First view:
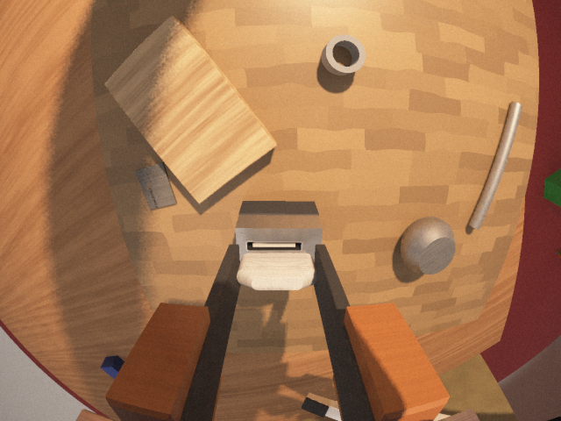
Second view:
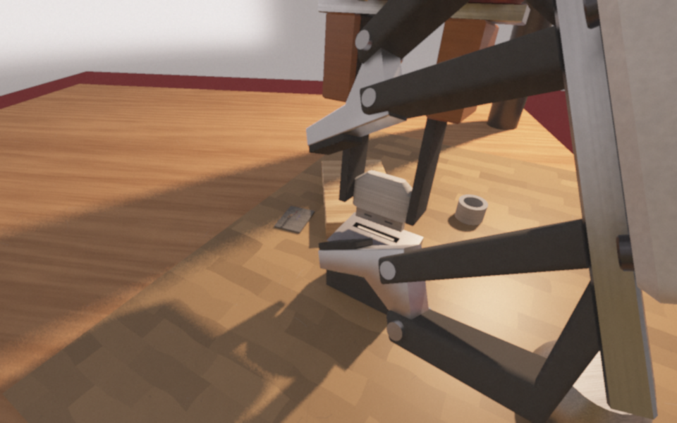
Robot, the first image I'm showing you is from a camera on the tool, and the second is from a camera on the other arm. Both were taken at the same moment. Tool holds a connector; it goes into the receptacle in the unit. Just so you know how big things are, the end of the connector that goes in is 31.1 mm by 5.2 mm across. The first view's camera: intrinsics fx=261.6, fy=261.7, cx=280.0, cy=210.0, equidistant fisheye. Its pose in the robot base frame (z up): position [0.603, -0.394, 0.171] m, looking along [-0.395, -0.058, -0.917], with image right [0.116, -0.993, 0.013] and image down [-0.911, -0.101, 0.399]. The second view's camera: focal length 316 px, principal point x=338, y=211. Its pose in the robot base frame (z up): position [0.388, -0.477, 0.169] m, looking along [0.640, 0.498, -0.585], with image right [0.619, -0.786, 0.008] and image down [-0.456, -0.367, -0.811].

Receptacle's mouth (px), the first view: x=274, y=246
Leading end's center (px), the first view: x=277, y=254
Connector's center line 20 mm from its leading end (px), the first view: x=277, y=272
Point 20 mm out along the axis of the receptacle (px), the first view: x=273, y=266
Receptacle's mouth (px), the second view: x=375, y=232
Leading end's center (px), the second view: x=379, y=222
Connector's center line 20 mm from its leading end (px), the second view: x=383, y=193
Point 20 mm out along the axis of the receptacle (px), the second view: x=378, y=206
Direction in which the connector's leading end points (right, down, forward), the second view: [-0.07, 0.87, 0.49]
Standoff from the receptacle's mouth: 8.6 mm
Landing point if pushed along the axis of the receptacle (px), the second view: x=377, y=233
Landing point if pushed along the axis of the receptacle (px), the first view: x=277, y=246
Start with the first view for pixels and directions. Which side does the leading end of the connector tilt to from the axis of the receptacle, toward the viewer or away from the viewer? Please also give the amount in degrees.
7° away
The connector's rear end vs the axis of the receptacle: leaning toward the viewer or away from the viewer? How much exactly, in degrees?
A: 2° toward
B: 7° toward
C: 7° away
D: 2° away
B
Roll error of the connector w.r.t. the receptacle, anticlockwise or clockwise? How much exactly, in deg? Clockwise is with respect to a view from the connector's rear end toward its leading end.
0°
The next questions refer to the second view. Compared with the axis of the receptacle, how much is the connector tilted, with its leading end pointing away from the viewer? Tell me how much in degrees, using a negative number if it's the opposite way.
-7
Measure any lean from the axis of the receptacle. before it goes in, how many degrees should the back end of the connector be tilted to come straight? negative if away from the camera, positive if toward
+7°
